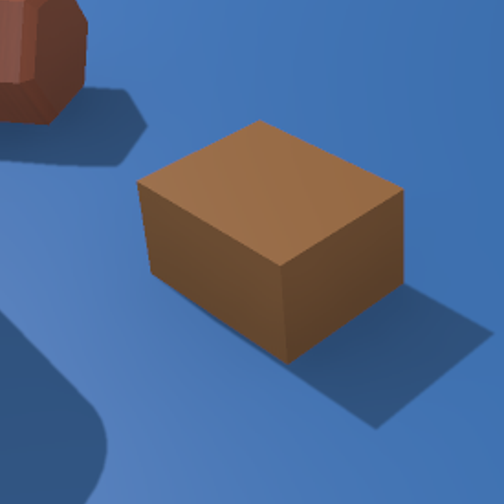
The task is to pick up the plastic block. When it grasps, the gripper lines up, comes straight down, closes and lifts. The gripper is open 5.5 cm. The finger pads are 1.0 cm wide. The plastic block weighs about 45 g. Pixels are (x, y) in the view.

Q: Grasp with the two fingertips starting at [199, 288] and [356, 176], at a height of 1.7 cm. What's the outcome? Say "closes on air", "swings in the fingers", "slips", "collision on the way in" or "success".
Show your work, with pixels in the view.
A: Way in: clear.
The fingers overlap it by 1.0 cm from their tips.
Width at the pads: 3.8 cm
Once gripped, the pads press on it about 5° from head-on.
Weight: about 45 g
Center of mass: [272, 232], 0.4 cm horizontally from the middle of where it's gripped
The pads can hold that.
Answer: success
